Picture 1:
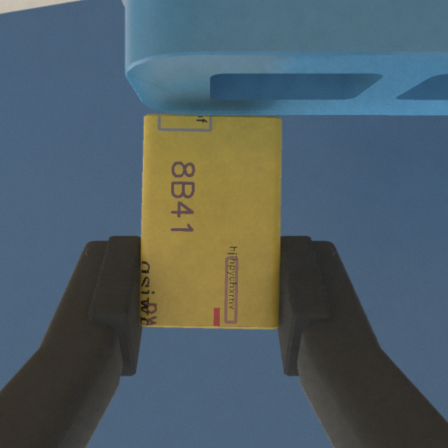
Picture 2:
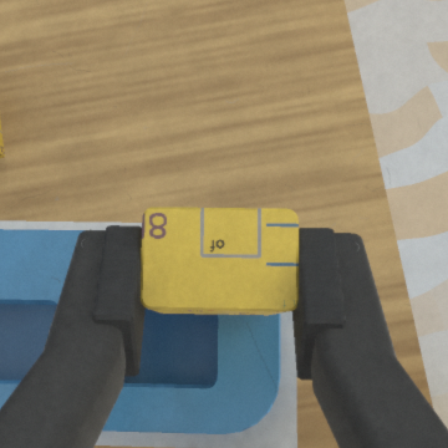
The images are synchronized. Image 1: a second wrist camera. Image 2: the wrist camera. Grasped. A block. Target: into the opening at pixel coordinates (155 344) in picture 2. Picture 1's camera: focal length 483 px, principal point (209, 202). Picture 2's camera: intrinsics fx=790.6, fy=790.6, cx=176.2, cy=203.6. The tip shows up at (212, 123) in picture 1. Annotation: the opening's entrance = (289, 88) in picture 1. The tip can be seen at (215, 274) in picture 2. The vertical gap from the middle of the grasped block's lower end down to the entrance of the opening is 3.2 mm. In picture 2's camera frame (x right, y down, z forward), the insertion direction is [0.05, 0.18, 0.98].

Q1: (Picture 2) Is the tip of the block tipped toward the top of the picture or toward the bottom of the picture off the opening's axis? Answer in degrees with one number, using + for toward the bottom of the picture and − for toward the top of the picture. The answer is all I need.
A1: -2
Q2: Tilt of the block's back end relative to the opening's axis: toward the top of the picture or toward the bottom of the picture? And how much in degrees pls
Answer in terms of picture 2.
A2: 2° down
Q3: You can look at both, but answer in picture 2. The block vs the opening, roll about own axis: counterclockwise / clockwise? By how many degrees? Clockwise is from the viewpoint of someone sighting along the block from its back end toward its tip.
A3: 0°
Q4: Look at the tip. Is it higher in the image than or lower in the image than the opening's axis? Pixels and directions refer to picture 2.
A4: higher
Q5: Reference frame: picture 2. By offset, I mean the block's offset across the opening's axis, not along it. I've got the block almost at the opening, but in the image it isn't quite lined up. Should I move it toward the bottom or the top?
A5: bottom
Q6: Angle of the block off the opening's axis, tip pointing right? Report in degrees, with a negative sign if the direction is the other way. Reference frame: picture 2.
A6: -1
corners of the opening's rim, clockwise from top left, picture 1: (210, 73), (387, 73), (352, 99), (209, 99)
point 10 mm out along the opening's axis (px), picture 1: (289, 152)
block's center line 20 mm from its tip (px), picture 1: (210, 233)
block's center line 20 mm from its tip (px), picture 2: (217, 266)
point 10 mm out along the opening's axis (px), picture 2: (150, 343)
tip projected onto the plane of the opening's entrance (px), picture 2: (215, 275)
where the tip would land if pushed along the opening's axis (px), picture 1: (212, 106)
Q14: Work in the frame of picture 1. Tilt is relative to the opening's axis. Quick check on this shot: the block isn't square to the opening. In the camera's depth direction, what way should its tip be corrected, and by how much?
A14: Toward the camera, 2°
